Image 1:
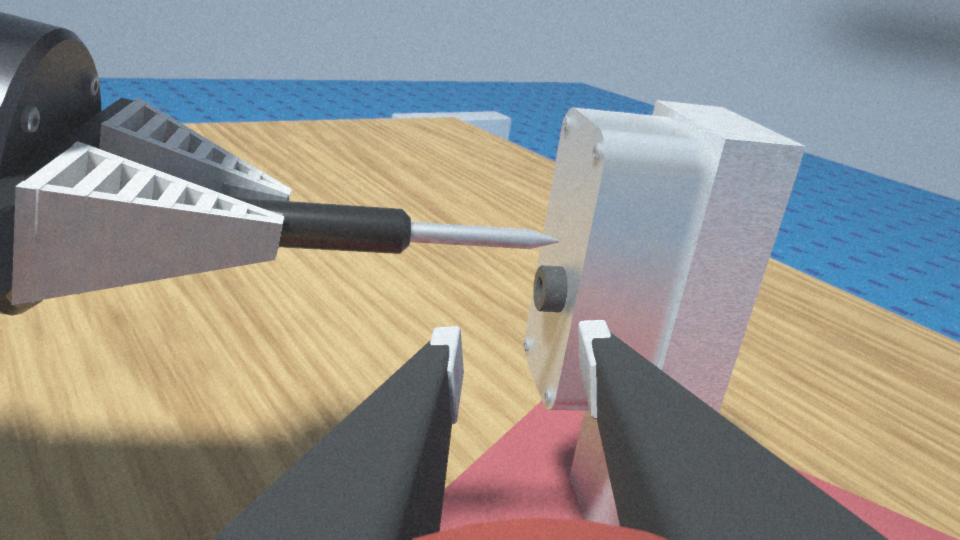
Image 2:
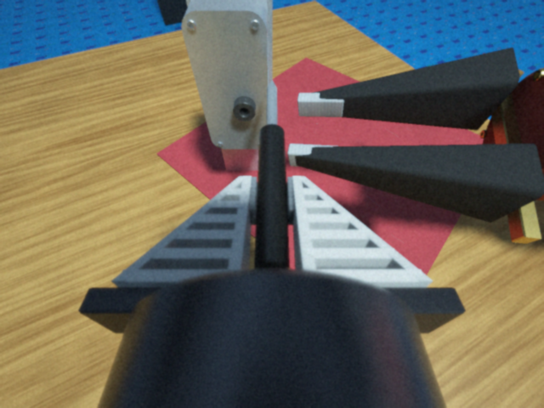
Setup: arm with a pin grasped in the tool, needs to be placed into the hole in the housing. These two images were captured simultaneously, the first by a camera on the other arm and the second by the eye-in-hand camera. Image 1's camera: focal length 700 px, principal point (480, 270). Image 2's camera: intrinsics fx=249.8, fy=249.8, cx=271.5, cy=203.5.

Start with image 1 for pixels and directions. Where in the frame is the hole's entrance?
(539, 288)

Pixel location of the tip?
(558, 241)

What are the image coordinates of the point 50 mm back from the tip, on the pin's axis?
(360, 229)

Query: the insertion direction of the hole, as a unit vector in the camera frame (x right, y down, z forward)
[0.98, 0.05, 0.19]

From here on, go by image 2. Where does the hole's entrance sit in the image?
(244, 112)

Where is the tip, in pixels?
(271, 80)

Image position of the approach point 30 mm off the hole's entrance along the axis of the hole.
(240, 149)

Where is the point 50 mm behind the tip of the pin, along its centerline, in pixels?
(271, 150)

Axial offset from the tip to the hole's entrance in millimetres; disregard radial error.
2.5 mm

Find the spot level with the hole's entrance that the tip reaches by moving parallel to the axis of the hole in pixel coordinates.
(271, 77)

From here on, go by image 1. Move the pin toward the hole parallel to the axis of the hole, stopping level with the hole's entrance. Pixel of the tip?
(568, 241)

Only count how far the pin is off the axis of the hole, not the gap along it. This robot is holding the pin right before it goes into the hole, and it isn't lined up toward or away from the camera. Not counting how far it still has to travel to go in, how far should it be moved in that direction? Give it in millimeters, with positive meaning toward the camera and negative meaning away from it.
-24.1 mm

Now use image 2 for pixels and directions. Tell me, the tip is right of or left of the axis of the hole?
Right
